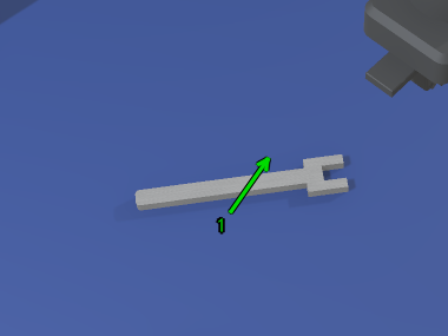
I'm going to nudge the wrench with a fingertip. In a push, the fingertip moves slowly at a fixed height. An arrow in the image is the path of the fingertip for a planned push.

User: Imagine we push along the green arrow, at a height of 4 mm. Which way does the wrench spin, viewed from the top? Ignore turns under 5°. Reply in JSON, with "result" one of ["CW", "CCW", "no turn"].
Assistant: {"result": "CW"}
